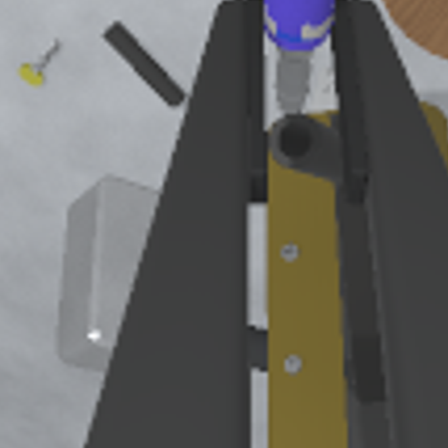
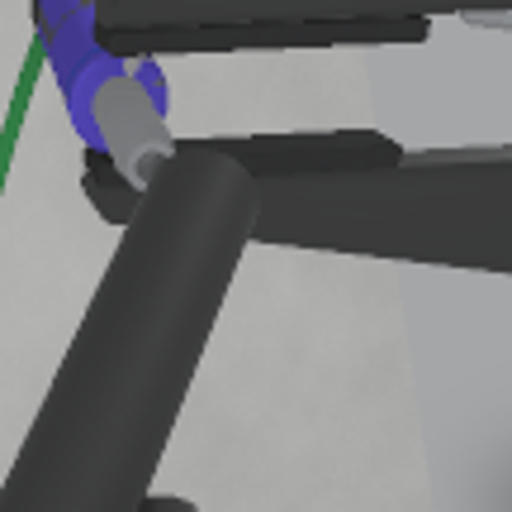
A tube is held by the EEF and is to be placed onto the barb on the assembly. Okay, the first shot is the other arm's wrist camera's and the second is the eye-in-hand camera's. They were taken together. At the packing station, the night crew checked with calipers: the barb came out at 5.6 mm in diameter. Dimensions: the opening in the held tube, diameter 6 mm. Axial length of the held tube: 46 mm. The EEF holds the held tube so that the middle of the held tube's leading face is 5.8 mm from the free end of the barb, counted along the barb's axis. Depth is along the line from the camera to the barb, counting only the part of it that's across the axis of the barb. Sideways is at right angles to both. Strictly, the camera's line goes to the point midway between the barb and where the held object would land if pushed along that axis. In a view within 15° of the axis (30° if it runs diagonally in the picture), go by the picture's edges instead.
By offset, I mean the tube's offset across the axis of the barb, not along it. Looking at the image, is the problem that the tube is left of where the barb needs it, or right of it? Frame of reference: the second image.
It's right of it.

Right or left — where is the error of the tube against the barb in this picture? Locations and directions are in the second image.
Right

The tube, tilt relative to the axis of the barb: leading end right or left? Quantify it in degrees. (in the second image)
Right, 30°

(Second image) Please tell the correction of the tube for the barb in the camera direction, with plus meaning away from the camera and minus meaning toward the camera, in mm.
-2.6 mm

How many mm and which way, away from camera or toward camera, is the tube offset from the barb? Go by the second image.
2.6 mm away from the camera.

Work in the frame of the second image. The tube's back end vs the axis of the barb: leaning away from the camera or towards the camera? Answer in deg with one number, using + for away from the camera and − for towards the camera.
4

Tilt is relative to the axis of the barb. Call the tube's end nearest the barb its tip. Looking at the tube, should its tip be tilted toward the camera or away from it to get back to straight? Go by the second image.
away
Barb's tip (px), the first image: [290, 103]
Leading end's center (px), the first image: [294, 140]
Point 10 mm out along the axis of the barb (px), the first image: [288, 135]
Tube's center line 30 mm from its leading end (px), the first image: [336, 157]
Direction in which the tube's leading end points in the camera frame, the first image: [-0.33, -0.27, -0.90]
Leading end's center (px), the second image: [203, 196]
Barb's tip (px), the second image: [151, 166]
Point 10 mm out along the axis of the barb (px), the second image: [170, 204]
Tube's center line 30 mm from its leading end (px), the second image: [92, 449]
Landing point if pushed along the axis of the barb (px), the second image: [191, 175]
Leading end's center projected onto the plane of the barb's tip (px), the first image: [296, 122]

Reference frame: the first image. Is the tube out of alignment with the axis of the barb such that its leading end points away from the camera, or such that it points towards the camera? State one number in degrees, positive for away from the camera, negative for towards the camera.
-26

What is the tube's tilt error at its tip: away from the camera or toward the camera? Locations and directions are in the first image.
The tip is off by 26° toward the camera.
